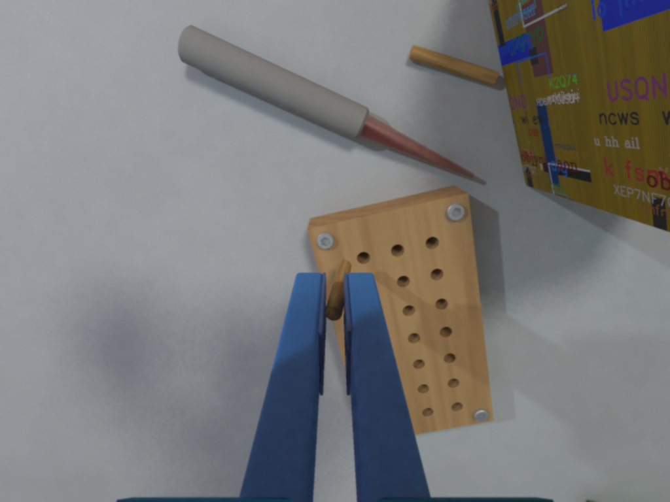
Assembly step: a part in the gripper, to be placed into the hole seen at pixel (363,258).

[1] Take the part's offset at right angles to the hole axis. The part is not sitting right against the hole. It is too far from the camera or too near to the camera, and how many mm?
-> Too near to the camera, by 3 mm.
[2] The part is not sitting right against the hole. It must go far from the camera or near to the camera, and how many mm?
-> Far from the camera, by 3 mm.
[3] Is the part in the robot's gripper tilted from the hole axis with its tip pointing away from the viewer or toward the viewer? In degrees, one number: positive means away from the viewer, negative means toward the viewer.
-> 0
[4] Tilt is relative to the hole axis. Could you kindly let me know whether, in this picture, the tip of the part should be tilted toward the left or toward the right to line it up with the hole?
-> The tip should be tilted toward the left.
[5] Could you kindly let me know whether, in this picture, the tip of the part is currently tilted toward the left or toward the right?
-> The tip is tilted toward the right.
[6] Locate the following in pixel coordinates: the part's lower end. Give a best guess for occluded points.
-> (344, 265)
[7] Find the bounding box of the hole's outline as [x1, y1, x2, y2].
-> [357, 252, 370, 264]
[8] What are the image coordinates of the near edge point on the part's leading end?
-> (343, 259)
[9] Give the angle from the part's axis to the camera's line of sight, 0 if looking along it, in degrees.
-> 24°
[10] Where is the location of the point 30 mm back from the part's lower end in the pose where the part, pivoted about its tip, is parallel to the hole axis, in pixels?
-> (347, 307)
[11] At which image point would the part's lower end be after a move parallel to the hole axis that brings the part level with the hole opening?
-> (344, 252)
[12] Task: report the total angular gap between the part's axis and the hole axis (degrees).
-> 7°
